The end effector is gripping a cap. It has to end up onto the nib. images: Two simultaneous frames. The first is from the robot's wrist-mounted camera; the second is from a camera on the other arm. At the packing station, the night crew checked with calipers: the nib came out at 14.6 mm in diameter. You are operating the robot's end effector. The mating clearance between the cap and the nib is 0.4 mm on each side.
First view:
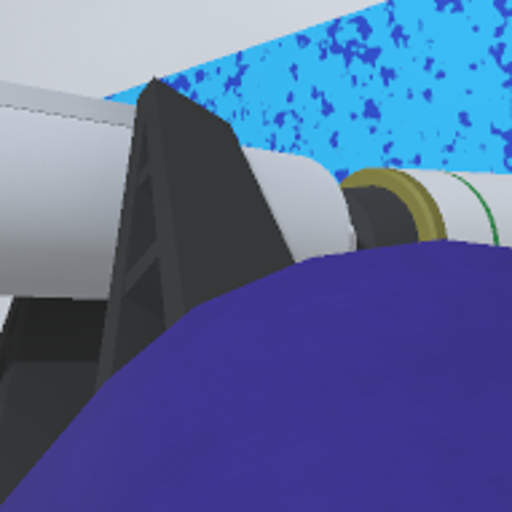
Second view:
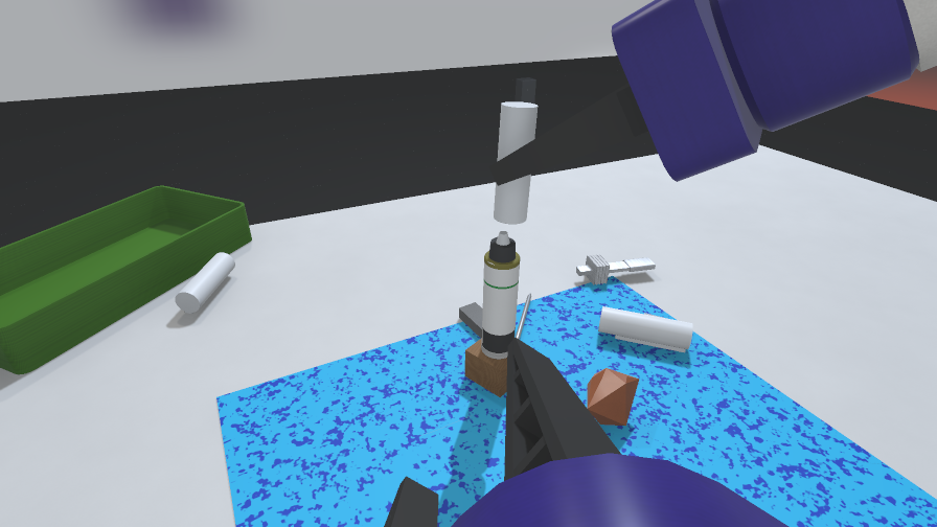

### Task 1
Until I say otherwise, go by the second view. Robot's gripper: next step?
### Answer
Tilt the cap's back end 4 degrees toward the camera, pivoting on its leading end. Move the cap 3.0 mm left and 3.2 mm toward the camera. Then slide it straight on.
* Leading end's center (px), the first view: [293, 228]
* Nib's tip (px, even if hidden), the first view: [306, 242]
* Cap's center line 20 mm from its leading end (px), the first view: [181, 217]
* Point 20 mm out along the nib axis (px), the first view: [194, 243]
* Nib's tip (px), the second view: [503, 232]
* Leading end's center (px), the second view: [509, 218]
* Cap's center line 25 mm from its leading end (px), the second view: [513, 171]
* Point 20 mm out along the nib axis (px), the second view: [505, 197]
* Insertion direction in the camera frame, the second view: [-0.01, 0.86, 0.50]
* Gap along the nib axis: 7.0 mm
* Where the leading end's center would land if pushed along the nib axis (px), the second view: [509, 230]
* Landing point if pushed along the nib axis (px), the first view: [330, 229]
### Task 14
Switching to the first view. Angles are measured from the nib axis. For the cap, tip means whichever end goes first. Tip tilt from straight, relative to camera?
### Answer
3° away from the camera.
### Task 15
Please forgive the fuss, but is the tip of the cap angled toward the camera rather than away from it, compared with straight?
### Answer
No
